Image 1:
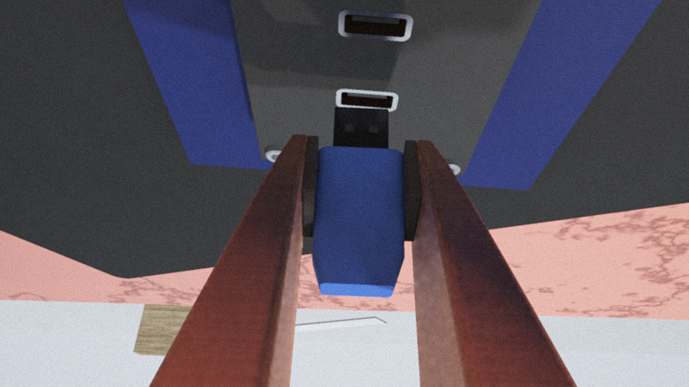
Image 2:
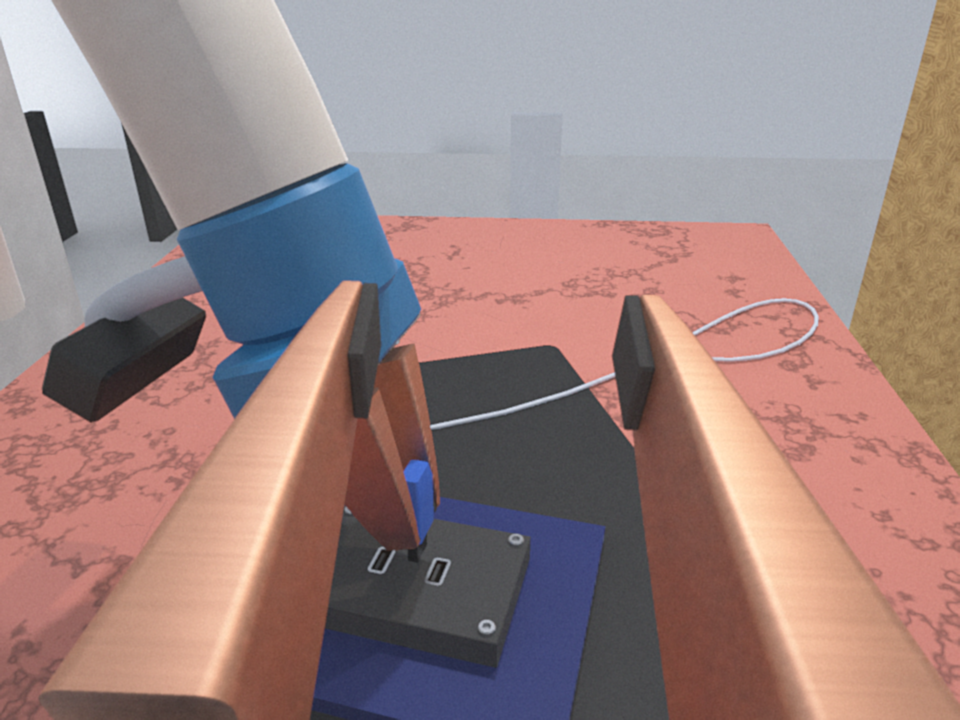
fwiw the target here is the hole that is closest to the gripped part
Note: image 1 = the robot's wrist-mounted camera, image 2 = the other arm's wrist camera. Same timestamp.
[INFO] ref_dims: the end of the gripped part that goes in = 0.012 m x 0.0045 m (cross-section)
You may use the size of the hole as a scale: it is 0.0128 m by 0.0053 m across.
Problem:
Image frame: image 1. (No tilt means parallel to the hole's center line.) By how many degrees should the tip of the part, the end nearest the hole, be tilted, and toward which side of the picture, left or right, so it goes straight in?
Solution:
2.2° to the right
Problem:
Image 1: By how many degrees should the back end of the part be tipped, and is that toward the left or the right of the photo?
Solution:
2.2°, toward the left.
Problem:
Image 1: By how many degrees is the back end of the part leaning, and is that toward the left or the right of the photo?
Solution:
2.2°, toward the right.
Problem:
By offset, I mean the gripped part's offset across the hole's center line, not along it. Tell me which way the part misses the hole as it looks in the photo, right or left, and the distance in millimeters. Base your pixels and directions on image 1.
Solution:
Left, 1.1 millimeters
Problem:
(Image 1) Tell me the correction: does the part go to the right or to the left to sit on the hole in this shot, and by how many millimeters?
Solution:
To the right, 1.1 millimeters
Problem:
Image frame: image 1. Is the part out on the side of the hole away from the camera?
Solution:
No
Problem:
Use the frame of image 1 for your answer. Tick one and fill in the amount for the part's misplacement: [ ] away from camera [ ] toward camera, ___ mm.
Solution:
Toward camera, 8.1 mm
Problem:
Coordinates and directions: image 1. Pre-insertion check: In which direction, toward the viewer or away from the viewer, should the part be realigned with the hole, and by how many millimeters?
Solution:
Away from the viewer, 8.1 mm
